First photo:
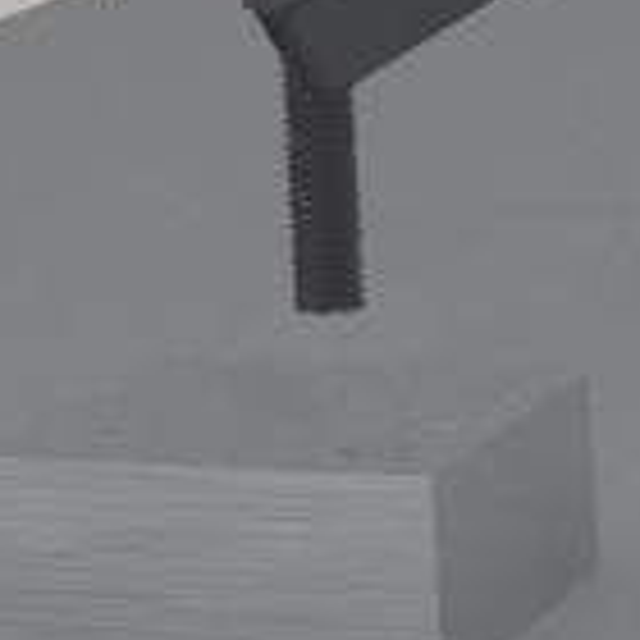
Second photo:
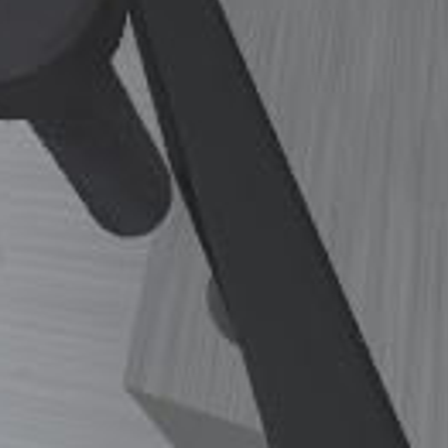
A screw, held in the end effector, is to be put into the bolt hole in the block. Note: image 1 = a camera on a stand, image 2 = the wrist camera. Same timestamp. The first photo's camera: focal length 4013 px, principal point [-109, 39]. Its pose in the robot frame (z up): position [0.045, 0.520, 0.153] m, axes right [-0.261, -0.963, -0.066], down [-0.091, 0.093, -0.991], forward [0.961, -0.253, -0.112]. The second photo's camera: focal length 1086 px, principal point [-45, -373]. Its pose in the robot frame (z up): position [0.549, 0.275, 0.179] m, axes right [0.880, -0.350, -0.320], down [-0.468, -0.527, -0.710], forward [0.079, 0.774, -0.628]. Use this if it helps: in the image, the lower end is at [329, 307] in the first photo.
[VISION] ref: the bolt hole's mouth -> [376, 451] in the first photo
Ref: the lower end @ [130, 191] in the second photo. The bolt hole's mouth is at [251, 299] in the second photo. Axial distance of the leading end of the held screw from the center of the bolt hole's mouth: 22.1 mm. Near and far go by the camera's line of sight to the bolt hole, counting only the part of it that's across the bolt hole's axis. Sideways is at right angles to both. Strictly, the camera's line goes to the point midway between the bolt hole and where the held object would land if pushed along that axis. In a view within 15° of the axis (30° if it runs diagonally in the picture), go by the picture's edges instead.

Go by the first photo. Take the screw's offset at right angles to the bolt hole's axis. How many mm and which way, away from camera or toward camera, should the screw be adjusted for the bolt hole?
9.0 mm away from the camera.

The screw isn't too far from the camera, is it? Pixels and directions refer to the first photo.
No, it isn't.

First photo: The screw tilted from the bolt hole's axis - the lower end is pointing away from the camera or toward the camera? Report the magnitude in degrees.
away, 0.6 deg

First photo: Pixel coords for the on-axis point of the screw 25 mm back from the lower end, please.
[319, 124]

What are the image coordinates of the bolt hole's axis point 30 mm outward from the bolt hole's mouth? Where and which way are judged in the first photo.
[364, 236]

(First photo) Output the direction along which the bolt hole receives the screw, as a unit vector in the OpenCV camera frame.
[0.07, 0.99, 0.11]

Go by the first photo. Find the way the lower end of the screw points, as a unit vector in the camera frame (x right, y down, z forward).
[0.07, 0.99, 0.12]

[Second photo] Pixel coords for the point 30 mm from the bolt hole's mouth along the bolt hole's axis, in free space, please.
[207, 203]

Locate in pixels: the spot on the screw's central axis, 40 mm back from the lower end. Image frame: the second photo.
[25, 18]

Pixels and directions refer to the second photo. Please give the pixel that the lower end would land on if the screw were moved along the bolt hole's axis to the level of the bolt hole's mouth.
[169, 260]

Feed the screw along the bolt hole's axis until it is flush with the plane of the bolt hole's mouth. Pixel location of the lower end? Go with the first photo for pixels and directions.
[338, 467]

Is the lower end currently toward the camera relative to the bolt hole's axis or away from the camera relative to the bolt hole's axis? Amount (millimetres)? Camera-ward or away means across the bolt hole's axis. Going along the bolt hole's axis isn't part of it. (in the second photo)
away, 8.1 mm

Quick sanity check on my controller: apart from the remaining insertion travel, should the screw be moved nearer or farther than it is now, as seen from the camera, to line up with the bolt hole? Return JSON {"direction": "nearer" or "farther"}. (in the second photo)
{"direction": "nearer"}
